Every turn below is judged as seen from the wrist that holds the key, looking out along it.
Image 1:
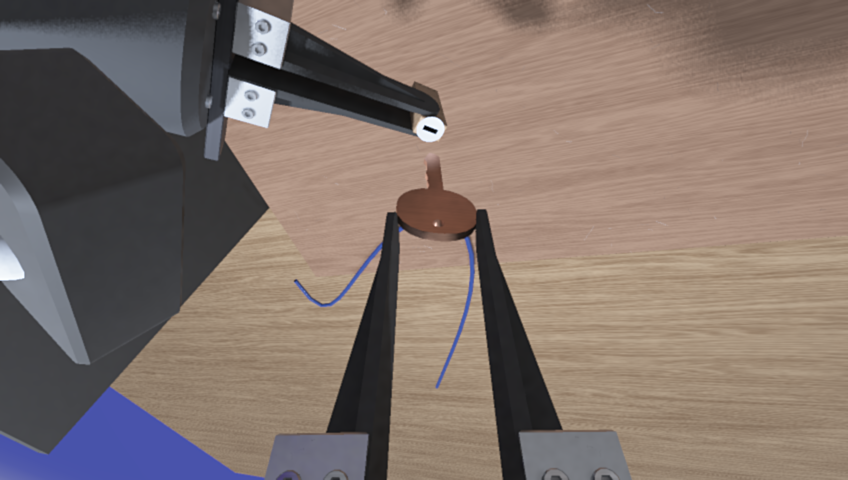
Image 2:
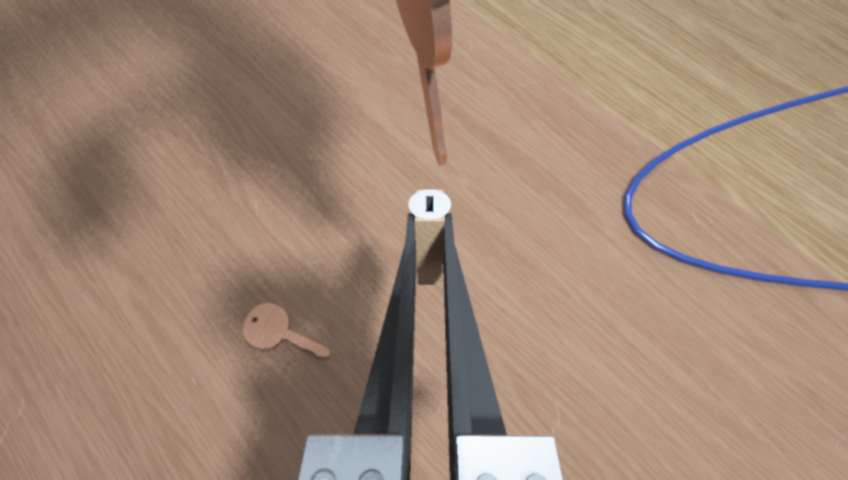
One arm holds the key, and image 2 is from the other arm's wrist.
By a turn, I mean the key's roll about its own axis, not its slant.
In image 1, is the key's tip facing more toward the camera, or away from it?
Away

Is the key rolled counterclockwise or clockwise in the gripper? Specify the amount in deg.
Clockwise, 9 degrees

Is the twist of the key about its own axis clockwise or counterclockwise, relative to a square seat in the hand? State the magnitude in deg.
Clockwise, 9 degrees
